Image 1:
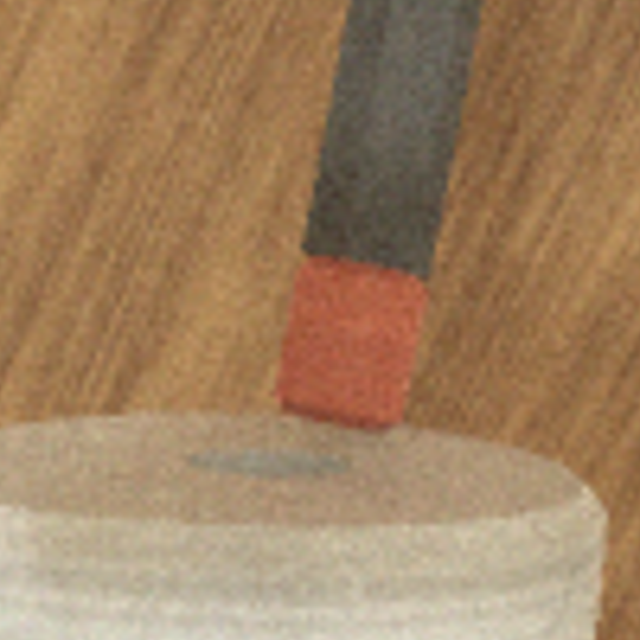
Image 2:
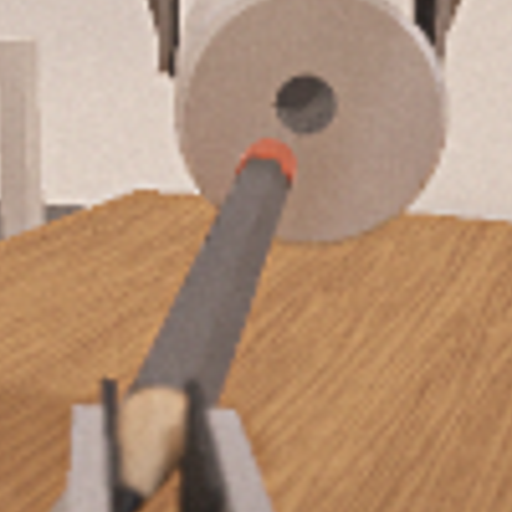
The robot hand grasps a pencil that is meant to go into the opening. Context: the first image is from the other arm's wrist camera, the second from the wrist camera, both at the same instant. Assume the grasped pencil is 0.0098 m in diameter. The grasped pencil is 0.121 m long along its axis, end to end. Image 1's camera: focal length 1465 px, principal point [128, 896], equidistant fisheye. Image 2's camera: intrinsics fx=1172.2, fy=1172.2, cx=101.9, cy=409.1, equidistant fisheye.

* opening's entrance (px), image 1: [269, 462]
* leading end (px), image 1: [334, 421]
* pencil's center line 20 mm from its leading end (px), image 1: [385, 164]
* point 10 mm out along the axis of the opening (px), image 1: [272, 316]
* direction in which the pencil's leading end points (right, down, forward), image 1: [-0.17, 0.90, 0.40]
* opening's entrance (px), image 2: [306, 105]
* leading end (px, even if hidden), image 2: [269, 163]
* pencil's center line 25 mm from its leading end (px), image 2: [253, 203]
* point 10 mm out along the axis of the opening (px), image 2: [312, 115]
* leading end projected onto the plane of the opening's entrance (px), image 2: [269, 162]
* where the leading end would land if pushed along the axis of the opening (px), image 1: [333, 440]
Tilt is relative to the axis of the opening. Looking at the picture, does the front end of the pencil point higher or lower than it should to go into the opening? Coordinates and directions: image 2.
higher
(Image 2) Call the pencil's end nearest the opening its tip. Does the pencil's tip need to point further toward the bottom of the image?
Yes
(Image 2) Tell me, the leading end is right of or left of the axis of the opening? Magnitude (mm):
6.2 mm left
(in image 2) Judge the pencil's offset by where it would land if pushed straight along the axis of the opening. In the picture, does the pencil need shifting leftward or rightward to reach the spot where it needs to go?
It needs shifting rightward.
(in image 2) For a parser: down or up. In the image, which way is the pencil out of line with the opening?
down
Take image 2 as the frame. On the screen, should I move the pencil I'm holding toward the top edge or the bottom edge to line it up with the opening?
top
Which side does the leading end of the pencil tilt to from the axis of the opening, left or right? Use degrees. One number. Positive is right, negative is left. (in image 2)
10
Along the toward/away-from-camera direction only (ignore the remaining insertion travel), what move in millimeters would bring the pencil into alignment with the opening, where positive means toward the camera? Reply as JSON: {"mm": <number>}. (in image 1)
{"mm": 11.5}
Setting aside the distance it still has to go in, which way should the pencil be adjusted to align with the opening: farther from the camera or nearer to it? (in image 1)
Nearer
